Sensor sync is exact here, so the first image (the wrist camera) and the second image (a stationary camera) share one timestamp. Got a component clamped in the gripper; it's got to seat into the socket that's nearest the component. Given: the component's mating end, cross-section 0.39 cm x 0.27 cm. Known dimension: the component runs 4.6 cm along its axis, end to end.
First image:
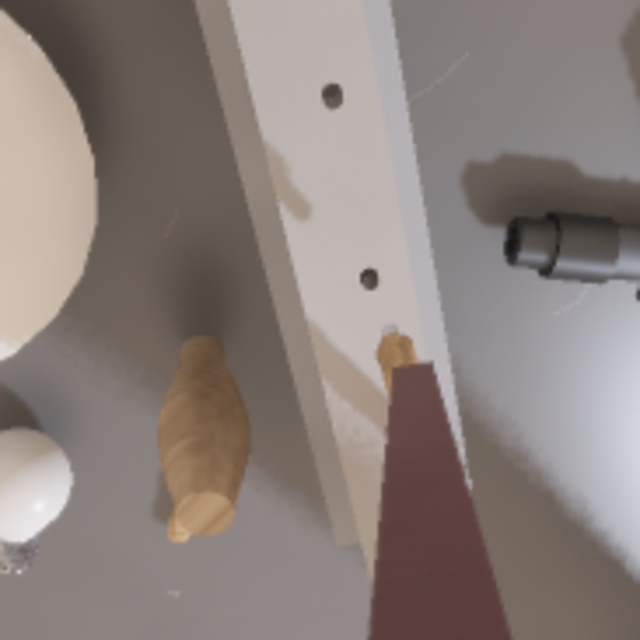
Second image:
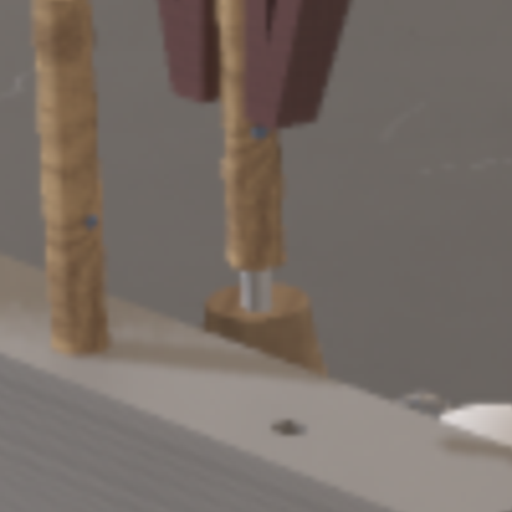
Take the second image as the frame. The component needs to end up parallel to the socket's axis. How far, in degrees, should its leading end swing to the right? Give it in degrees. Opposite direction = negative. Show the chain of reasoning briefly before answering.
Leading end at (257, 306)
10 mm back along its center line: (254, 215)
If it were straight, that would be at (254, 214)
The difference has a component of 0.7 px to the right
At about 9.84 px/mm, that's 0.7 / 9.84 = 0.1 mm
Its tail end leans asin(0.1 / 10) = 1° that way, so its leading end points to the left
So: 1
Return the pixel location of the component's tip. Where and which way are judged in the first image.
(389, 333)
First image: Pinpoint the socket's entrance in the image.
(369, 279)
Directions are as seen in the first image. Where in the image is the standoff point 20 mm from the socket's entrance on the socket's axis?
(387, 342)
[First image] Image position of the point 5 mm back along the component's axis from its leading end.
(394, 349)
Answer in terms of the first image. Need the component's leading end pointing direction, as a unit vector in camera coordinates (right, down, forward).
[-0.07, -0.50, 0.86]
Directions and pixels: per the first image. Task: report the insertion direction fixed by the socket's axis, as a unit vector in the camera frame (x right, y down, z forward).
[-0.06, -0.53, 0.85]
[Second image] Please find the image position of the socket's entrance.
(289, 428)
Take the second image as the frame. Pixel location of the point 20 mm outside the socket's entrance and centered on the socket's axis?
(282, 246)
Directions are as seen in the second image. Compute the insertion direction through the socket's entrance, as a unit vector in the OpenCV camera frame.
[0.06, 0.95, 0.32]
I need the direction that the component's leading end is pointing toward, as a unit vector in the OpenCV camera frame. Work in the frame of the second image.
[0.05, 0.93, 0.35]
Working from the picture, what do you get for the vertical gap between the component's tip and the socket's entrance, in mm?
12.8 mm
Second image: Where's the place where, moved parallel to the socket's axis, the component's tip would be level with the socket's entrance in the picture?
(262, 422)
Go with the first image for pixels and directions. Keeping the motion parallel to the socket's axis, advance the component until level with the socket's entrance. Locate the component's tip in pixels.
(377, 293)
